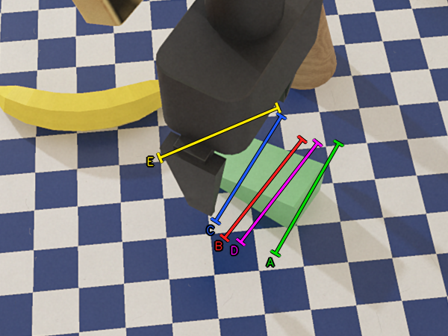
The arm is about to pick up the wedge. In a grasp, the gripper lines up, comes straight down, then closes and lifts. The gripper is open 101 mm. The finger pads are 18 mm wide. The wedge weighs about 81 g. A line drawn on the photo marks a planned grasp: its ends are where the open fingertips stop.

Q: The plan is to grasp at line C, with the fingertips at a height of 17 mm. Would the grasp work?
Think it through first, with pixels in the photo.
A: Open fingertips: [215, 221] and [281, 116]
Way in: clear.
The fingers overlap it by 9 mm from their tips.
Width at the pads: 41 mm
Once gripped, the pads press on it about 5° from head-on.
Weight: about 81 g
Center of mass: [262, 175], 11 mm horizontally from the middle of where it's gripped
The pads can hold that.
Answer: Yes
